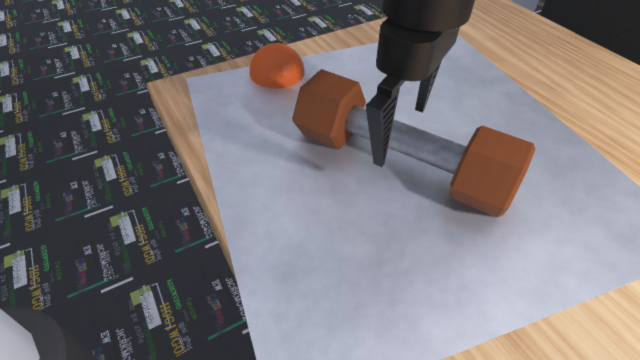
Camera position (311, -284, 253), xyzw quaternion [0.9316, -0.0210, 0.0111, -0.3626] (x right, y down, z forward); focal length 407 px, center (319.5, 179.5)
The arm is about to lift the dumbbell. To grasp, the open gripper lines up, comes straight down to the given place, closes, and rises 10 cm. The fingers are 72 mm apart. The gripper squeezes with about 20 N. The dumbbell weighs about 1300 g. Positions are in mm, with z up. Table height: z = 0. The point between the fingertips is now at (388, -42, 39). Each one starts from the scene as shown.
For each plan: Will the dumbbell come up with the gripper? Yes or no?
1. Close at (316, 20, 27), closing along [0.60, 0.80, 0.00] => No
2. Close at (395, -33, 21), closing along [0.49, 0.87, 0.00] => Yes
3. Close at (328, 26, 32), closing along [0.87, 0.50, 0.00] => No
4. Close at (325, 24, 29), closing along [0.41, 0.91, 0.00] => No
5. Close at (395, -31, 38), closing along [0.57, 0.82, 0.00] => No
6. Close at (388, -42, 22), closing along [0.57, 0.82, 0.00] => Yes
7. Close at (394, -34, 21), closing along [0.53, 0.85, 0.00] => Yes
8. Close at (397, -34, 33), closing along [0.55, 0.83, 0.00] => No
